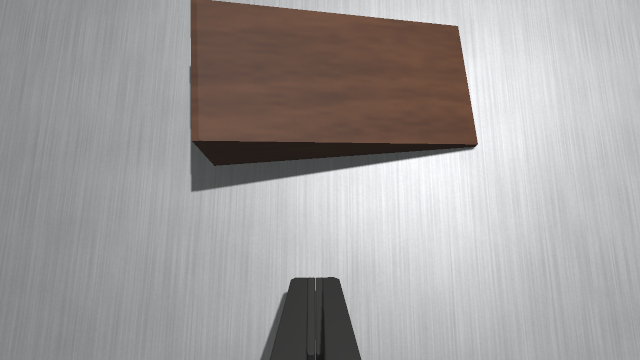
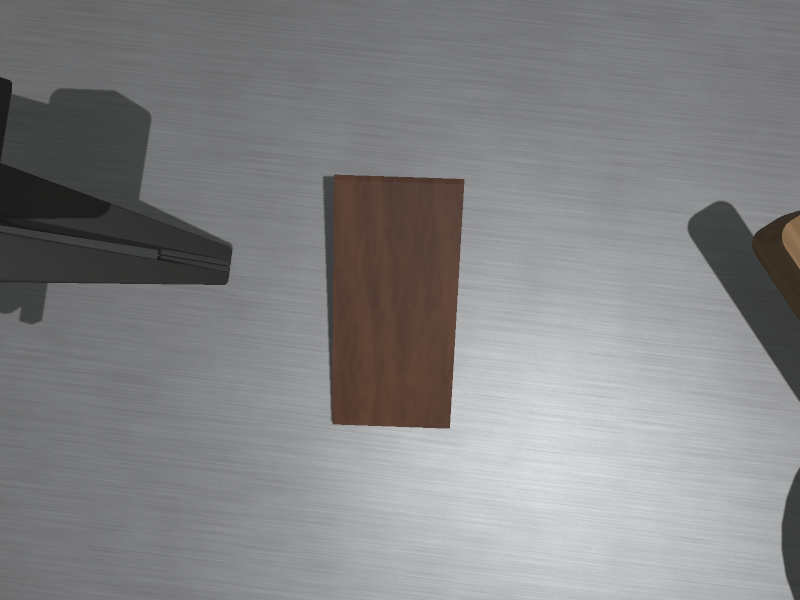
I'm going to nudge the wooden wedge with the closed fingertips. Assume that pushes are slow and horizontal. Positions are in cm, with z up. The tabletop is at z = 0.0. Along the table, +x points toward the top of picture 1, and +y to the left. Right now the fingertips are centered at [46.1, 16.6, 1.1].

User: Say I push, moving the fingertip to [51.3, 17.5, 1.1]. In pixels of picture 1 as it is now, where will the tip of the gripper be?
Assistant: [288, 123]

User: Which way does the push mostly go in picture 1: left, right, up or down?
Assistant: up

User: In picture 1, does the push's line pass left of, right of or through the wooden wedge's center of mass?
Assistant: Left of it

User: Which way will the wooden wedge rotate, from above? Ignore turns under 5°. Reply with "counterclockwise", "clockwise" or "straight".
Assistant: clockwise

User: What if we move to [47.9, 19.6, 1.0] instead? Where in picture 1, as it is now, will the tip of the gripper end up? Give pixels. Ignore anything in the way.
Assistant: [223, 223]
